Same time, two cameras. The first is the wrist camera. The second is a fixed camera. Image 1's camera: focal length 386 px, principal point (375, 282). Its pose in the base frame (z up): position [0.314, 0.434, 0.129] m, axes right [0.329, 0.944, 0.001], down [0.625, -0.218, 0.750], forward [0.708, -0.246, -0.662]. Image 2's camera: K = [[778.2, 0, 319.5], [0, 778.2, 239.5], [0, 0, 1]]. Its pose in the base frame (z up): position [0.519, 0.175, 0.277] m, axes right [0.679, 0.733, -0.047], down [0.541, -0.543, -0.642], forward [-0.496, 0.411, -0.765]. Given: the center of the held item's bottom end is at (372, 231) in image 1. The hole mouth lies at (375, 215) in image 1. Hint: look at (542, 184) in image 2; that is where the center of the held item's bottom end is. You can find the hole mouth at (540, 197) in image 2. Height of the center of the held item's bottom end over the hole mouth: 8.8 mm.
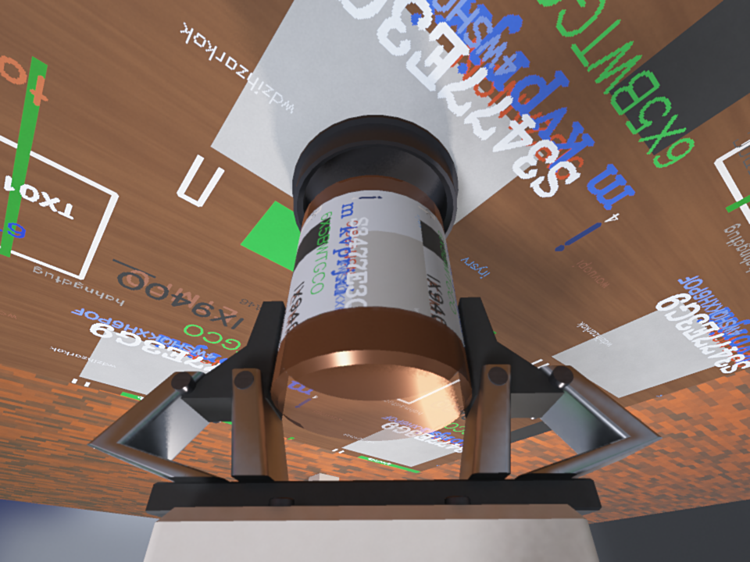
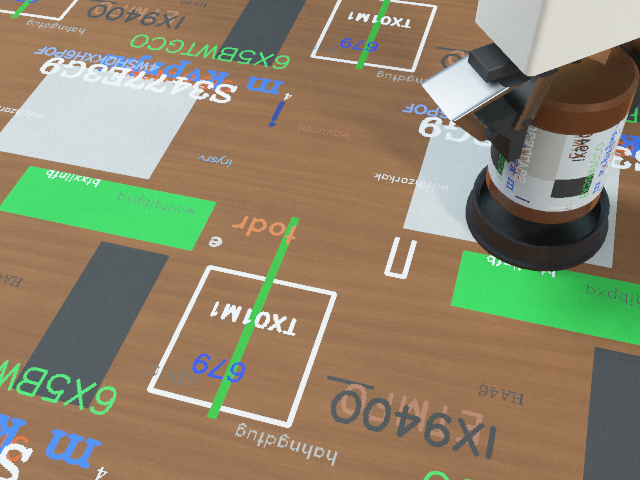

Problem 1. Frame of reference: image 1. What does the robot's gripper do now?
It's lined up and straight, so slide it straight in.
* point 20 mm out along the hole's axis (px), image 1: (375, 253)
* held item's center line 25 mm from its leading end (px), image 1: (372, 284)
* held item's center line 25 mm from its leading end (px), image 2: (552, 143)
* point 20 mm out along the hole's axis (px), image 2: (548, 166)
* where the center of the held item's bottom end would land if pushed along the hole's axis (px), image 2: (538, 198)
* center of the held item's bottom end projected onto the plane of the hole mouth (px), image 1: (372, 216)
